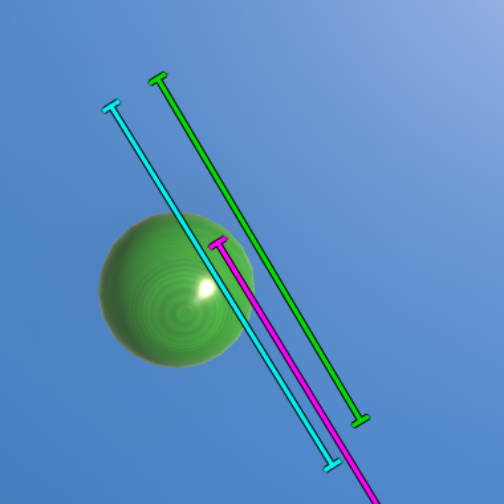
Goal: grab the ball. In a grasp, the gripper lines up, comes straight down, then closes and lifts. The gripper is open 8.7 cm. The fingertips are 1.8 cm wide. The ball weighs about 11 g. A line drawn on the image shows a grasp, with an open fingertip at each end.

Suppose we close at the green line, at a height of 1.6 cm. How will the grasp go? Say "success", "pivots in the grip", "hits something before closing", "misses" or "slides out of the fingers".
slides out of the fingers
